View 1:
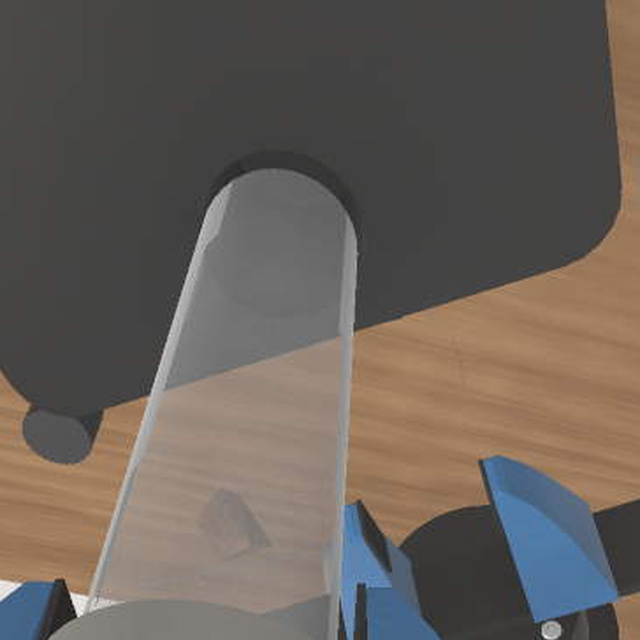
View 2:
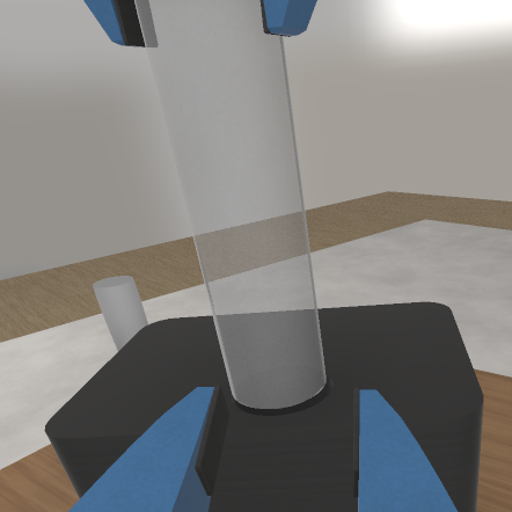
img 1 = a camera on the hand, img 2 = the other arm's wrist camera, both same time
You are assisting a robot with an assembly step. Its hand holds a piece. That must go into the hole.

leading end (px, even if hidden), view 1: (279, 249)
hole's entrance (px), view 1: (281, 241)
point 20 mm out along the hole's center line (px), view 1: (271, 298)
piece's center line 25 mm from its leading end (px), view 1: (266, 323)
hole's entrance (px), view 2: (282, 388)
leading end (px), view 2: (280, 386)
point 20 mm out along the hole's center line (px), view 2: (271, 327)
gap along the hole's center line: 1.2 mm
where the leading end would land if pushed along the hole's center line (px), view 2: (280, 390)
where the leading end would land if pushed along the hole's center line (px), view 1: (280, 246)

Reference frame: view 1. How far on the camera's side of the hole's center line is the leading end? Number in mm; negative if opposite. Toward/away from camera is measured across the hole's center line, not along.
-0.9

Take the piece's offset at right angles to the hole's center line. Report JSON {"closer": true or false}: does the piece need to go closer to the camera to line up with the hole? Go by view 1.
{"closer": true}
